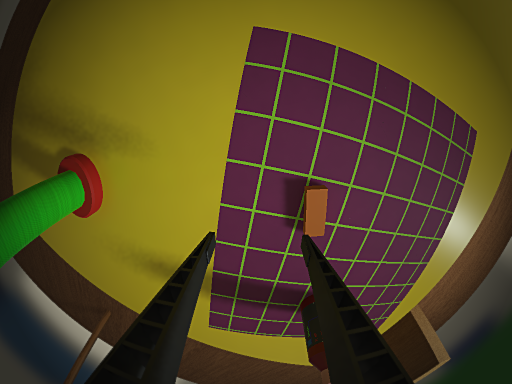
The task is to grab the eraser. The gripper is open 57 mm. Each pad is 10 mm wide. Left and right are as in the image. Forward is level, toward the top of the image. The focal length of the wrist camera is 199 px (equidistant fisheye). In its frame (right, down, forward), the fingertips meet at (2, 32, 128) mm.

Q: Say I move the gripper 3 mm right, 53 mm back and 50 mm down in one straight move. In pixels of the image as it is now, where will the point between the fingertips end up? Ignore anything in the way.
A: (261, 256)

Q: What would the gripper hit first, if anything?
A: Nothing

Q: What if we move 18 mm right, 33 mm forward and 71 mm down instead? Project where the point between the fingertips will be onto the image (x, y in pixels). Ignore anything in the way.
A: (279, 166)

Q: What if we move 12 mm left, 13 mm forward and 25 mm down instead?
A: (242, 206)
